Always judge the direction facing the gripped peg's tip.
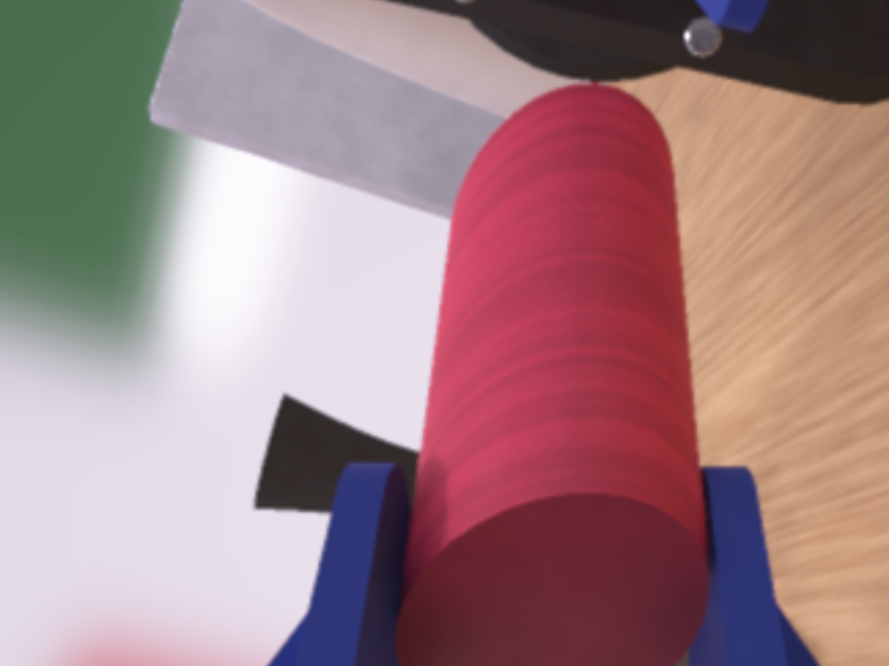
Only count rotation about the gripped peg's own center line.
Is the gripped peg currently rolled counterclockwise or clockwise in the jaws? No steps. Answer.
Counterclockwise
